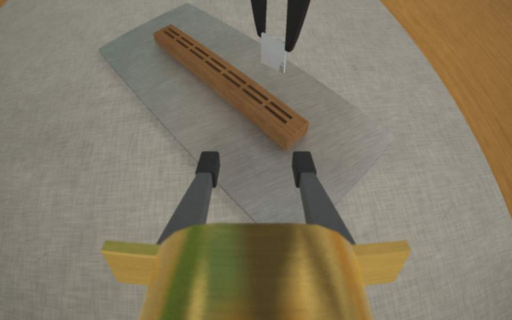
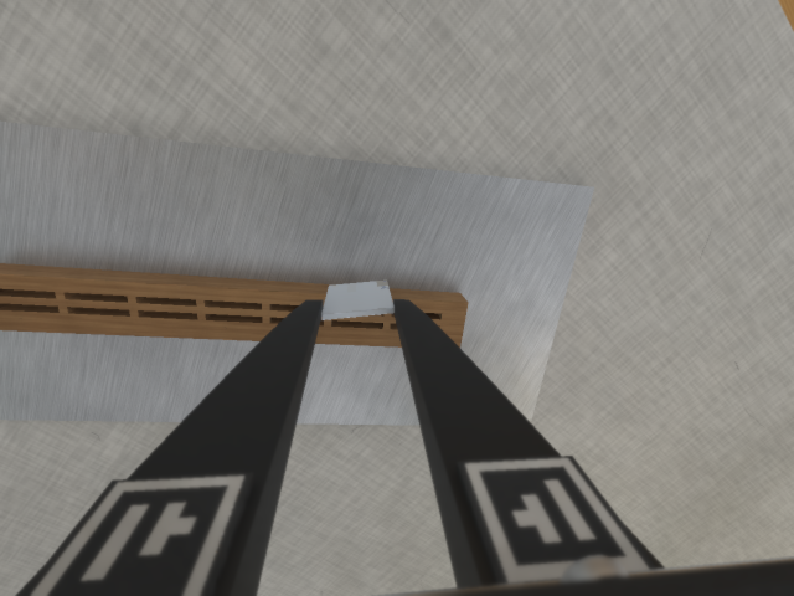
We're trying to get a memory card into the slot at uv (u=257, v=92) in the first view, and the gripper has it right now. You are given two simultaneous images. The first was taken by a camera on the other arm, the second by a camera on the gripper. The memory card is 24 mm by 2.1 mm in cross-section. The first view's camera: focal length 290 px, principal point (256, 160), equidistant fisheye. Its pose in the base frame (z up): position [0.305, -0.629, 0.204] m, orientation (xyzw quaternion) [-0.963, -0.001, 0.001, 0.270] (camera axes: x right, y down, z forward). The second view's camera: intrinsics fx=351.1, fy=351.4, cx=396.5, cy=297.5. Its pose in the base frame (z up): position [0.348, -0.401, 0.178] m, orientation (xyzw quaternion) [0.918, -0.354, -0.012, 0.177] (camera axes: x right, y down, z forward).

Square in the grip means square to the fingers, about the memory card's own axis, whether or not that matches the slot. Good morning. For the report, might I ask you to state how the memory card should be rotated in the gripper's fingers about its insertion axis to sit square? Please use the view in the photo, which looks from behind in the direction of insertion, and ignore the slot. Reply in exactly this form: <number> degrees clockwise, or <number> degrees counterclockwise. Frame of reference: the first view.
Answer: 6 degrees clockwise
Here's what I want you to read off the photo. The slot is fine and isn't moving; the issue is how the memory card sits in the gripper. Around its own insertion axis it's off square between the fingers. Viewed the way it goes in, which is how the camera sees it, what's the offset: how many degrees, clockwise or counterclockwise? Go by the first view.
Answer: 6 degrees counterclockwise
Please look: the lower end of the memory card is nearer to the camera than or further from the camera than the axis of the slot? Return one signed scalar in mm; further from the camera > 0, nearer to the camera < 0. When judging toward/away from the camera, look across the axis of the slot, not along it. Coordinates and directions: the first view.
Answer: 14
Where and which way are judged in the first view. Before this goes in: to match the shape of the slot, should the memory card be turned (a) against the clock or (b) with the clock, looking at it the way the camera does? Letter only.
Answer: b
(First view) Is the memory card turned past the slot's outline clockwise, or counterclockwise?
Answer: counterclockwise
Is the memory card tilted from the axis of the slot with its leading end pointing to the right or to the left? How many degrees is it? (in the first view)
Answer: 0 degrees
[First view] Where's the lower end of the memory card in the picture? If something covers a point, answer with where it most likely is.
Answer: (272, 67)
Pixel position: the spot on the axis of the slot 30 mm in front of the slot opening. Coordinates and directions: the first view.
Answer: (257, 66)
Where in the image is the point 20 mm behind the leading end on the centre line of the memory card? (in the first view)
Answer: (273, 49)
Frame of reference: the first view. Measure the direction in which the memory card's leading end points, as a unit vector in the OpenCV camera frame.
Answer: [0.00, 0.52, 0.85]
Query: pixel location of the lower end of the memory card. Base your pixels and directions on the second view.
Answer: (358, 284)
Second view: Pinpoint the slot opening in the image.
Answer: (358, 312)
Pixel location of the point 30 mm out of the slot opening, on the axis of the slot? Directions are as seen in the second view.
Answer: (358, 339)
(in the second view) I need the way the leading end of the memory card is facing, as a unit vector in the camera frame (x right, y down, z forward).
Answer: [-0.10, -0.33, 0.94]
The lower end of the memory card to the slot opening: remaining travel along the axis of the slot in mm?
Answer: 17 mm
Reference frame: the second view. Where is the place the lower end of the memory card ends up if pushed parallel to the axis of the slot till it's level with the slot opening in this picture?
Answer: (358, 273)
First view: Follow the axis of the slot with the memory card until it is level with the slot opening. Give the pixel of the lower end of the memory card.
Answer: (271, 81)
